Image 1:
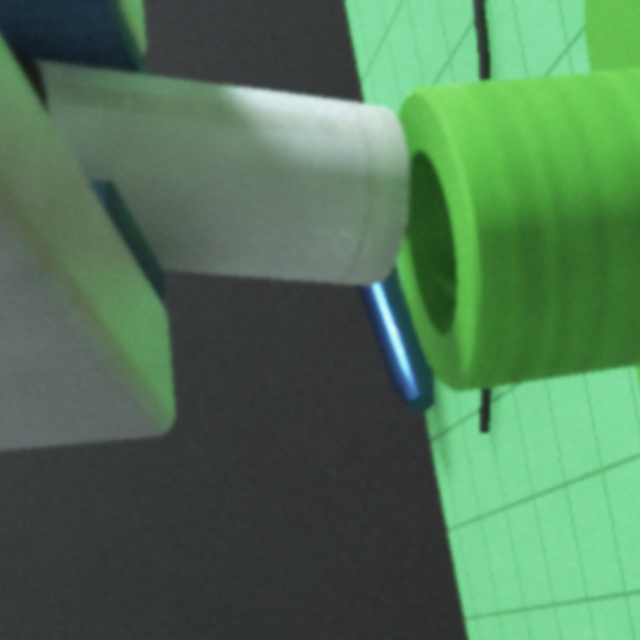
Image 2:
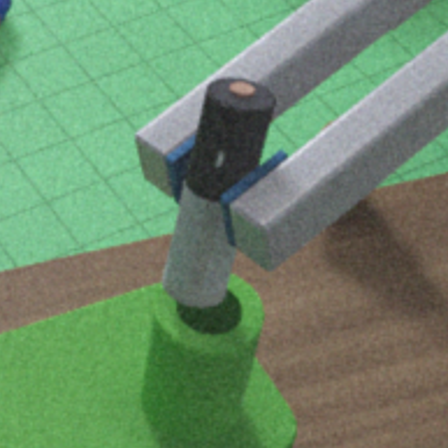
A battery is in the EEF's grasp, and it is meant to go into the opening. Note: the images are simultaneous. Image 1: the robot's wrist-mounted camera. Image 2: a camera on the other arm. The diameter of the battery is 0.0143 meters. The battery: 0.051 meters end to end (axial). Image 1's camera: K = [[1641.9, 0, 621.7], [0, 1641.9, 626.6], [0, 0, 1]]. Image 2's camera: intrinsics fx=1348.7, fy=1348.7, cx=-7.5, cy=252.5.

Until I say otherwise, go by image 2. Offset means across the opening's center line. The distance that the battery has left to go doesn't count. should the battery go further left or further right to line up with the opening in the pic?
further right
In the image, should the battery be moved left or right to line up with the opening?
Right
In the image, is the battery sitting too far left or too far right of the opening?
Left
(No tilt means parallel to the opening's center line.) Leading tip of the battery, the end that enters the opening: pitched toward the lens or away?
Toward the lens
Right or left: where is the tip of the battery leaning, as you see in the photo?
left
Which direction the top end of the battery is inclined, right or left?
It is inclined to the right.
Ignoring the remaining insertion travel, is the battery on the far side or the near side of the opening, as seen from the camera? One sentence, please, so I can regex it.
It is on the far side.
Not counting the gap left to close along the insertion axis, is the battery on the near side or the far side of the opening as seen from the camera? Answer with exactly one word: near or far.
far
